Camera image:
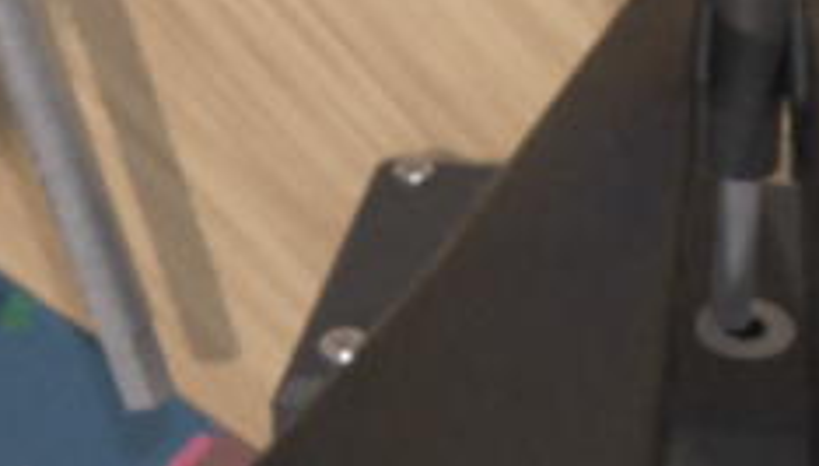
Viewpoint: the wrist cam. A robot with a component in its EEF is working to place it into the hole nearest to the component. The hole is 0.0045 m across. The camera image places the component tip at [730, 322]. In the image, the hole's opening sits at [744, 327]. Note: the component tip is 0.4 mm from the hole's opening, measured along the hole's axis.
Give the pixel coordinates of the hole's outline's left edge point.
[722, 325]
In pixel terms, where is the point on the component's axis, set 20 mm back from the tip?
[742, 143]
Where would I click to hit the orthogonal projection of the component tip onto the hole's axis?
[745, 323]
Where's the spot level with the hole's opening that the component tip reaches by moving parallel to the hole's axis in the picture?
[730, 326]
